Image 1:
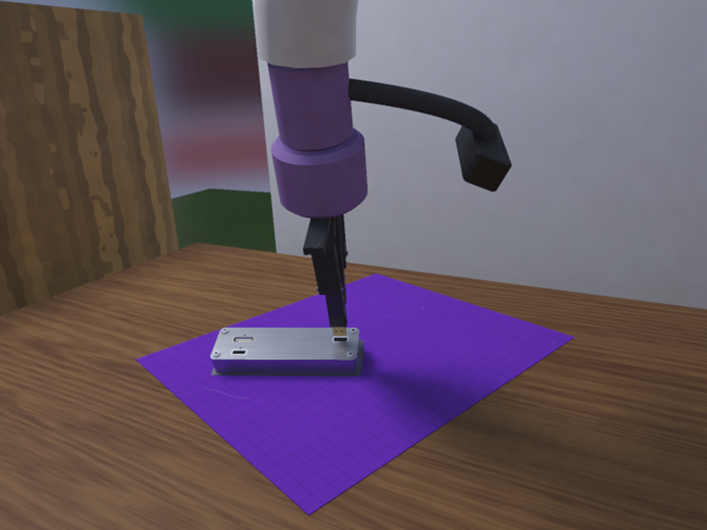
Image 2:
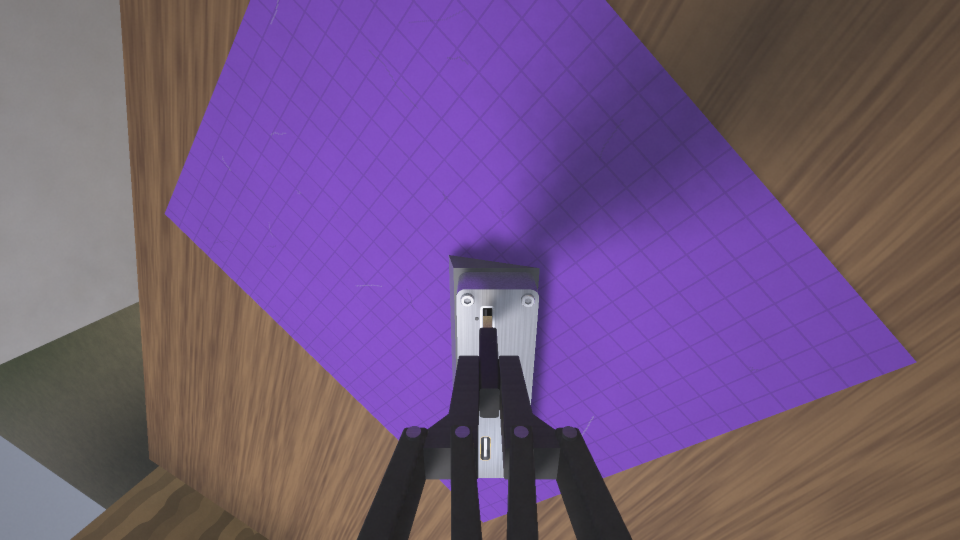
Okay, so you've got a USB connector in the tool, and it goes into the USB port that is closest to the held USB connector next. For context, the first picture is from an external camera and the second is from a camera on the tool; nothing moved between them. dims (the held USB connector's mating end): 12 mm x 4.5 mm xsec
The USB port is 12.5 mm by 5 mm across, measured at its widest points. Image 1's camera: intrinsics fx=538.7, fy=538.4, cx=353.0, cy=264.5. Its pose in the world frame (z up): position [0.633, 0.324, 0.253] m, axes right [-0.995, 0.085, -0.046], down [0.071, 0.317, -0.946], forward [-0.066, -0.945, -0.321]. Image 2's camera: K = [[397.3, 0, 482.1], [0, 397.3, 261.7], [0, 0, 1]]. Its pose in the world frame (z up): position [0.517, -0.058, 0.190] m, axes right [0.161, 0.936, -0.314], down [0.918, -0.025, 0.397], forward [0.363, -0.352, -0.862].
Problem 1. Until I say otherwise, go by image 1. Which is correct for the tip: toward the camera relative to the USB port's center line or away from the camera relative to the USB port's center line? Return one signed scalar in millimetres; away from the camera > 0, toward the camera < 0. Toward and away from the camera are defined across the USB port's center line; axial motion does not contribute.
0
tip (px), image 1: [339, 334]
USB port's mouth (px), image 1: [340, 339]
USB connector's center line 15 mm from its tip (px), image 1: [338, 322]
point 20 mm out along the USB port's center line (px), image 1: [338, 323]
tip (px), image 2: [487, 326]
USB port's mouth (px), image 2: [487, 318]
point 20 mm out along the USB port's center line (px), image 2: [488, 342]
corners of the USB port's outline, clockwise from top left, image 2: [482, 307], [492, 307], [492, 328], [482, 328]
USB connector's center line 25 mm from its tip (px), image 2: [488, 358]
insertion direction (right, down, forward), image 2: [-0.01, -0.42, 0.91]
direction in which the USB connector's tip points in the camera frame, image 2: [0.00, -0.42, 0.91]
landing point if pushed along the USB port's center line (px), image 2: [487, 318]
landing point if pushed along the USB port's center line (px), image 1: [340, 339]
